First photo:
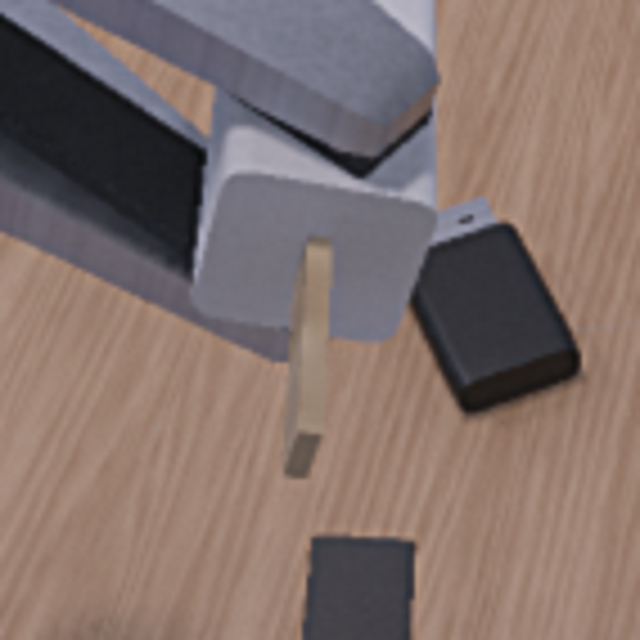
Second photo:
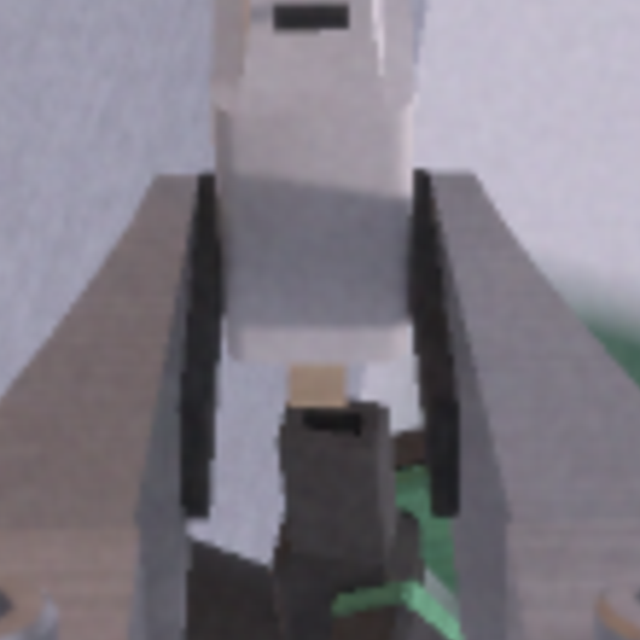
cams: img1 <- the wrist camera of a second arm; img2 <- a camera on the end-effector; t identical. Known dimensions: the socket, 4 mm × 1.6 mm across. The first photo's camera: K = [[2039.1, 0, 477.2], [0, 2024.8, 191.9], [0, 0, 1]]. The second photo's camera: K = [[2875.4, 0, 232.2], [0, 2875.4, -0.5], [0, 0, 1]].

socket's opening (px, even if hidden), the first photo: (362, 581)
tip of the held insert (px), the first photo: (302, 456)
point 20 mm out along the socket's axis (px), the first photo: (385, 263)
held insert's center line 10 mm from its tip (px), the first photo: (310, 292)
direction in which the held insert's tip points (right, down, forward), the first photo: [0.02, 0.70, -0.71]
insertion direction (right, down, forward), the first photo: [-0.01, 0.65, -0.76]
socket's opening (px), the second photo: (332, 421)
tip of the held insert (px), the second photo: (317, 399)
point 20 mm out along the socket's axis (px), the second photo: (311, 228)
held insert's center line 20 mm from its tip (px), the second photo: (314, 210)
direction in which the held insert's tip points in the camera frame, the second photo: [0.03, 0.65, 0.76]
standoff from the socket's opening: 7 mm
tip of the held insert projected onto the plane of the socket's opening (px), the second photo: (324, 461)
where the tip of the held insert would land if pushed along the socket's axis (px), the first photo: (289, 576)
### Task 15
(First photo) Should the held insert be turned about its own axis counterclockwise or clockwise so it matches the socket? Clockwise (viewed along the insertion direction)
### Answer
clockwise
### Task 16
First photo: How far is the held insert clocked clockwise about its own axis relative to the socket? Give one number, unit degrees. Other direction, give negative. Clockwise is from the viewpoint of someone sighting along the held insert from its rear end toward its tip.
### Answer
-12
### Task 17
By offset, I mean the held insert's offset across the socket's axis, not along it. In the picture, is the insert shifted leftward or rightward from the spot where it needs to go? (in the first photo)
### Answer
It's shifted leftward.
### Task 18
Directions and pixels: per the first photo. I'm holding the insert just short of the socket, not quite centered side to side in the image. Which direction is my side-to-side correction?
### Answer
Rightward.
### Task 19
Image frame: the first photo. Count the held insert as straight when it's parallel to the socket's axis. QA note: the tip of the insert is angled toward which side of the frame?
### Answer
Right
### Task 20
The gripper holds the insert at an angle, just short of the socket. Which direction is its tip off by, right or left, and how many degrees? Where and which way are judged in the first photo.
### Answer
Right, 2 degrees
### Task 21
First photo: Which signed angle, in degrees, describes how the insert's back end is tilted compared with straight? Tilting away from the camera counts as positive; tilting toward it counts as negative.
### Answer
-4°
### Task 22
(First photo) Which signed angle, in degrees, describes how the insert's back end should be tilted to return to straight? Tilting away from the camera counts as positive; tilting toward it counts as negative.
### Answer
+4°
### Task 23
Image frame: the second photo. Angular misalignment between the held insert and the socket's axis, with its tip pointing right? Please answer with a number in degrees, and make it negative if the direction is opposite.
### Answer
-3
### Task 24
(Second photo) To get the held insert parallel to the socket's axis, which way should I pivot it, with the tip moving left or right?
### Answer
right
